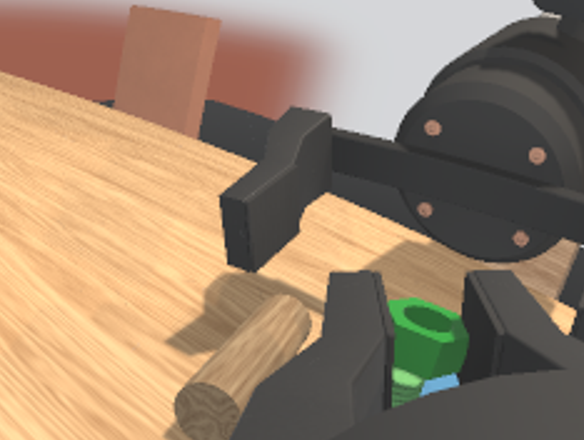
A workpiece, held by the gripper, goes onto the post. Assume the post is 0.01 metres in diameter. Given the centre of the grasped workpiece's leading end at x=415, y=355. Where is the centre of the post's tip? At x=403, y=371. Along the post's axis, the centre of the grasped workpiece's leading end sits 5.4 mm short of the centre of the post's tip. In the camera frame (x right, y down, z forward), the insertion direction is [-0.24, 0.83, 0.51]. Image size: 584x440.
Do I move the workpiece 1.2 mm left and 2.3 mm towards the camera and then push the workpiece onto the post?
Not yet. That move goes the wrong way. Shift the workpiece 1.2 mm left and 2.3 mm away from the camera. Then guide it straight on.

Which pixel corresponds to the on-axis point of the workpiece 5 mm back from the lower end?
x=423, y=334

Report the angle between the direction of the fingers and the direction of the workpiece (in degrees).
91°

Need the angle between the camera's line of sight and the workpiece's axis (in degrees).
64°

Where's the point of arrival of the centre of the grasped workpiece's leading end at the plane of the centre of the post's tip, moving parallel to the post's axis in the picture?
x=407, y=378
